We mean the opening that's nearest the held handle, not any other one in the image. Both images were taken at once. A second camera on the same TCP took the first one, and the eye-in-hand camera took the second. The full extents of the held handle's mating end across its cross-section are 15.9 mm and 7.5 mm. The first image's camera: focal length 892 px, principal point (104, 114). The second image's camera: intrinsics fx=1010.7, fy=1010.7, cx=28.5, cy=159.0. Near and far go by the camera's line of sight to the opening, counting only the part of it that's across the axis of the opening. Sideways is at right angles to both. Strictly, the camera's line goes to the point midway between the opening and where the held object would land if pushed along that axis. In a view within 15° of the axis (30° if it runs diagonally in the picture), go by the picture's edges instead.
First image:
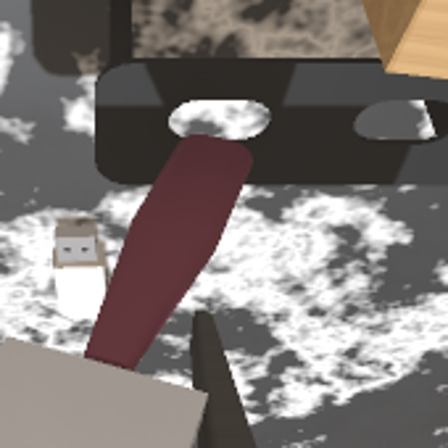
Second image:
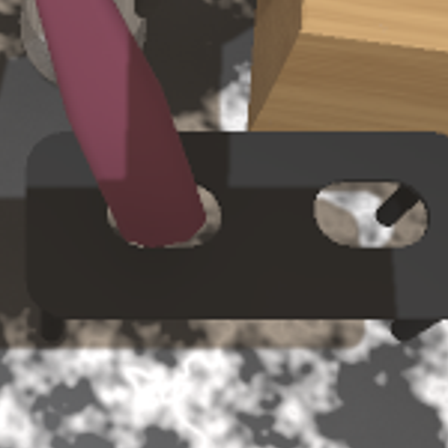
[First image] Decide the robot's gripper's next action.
Swing the held handle's back end 16° right and 23° away from the camera, pivoting on its leading end. Move the held handle 5.0 mm toward the camera. Then guide it straight in.

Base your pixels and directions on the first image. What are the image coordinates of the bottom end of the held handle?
(218, 146)

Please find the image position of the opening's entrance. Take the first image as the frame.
(219, 123)

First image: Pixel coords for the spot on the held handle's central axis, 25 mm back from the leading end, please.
(189, 204)

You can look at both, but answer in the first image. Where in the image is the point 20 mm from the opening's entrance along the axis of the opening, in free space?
(229, 196)

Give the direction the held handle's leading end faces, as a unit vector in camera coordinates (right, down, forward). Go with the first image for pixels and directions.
[0.33, -0.40, 0.86]

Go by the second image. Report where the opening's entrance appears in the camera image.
(164, 212)

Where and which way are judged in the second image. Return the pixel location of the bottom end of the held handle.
(167, 235)

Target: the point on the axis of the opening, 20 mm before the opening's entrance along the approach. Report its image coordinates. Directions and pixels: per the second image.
(179, 174)

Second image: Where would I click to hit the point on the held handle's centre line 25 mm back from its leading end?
(132, 148)

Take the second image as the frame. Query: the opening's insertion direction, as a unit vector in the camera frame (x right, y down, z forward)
[0.00, 0.37, 0.93]

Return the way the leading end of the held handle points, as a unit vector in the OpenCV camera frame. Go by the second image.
[0.33, 0.63, 0.70]

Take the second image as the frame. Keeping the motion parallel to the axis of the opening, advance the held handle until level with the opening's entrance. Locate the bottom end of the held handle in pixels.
(166, 238)

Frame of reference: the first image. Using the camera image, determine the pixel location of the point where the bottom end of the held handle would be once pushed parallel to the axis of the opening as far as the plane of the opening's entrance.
(218, 139)

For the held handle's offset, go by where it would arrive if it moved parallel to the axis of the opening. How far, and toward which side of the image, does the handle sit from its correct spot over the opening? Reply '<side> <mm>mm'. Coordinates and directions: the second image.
right 2.1mm

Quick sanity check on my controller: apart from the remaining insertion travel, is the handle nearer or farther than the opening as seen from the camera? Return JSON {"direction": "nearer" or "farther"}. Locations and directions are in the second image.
{"direction": "nearer"}
